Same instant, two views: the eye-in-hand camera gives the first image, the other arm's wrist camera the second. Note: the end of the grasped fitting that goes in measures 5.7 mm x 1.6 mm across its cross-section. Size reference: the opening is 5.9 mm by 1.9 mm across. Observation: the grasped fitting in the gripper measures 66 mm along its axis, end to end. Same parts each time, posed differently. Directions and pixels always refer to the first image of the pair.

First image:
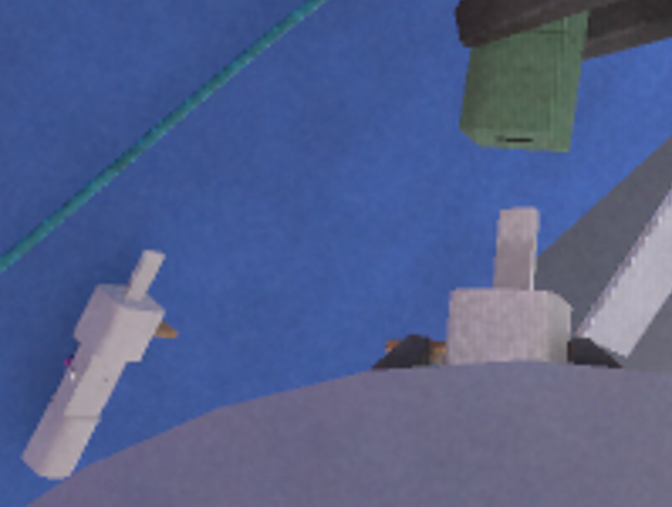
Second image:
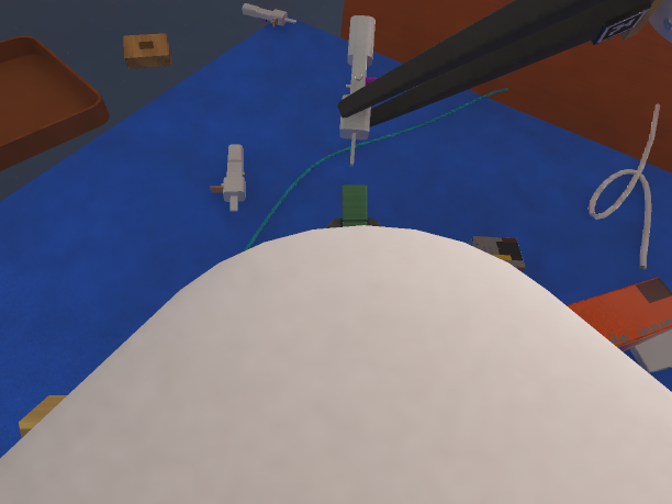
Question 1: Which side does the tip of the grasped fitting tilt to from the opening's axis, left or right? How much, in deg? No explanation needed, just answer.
left, 3°

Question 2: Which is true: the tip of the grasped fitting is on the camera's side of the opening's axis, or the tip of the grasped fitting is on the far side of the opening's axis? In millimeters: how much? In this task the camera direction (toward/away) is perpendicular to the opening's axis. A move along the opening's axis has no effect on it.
far side, 0.5 mm

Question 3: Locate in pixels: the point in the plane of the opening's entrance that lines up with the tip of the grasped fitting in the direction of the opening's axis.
(529,142)

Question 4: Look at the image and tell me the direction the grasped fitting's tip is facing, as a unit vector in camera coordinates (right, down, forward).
[0.09, -0.98, 0.20]

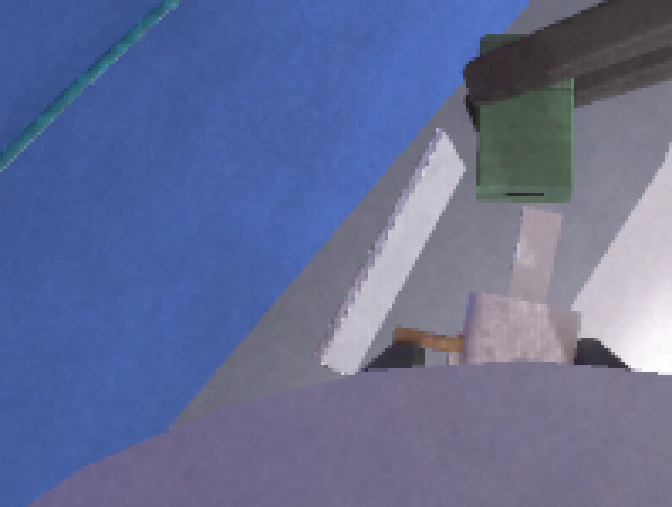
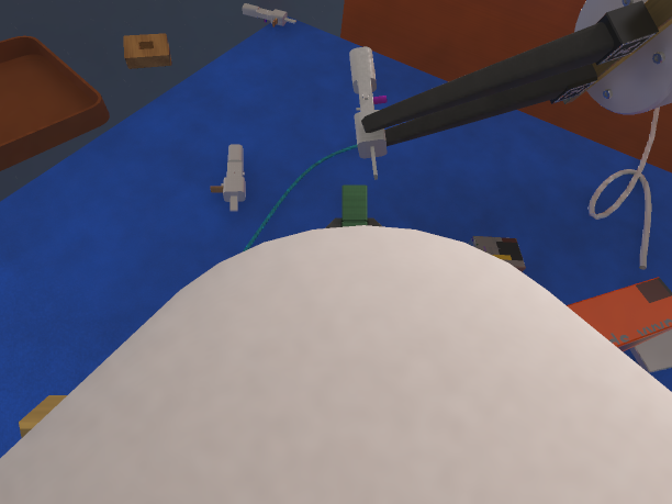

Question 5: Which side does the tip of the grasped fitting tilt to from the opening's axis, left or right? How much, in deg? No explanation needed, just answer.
right, 10°

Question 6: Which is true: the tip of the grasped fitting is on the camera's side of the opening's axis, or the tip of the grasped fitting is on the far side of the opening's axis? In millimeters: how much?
camera's side, 9.2 mm

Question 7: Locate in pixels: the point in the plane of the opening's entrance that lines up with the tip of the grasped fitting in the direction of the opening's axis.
(542,179)

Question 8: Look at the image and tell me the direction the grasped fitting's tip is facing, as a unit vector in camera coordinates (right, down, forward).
[0.19, -0.98, 0.04]
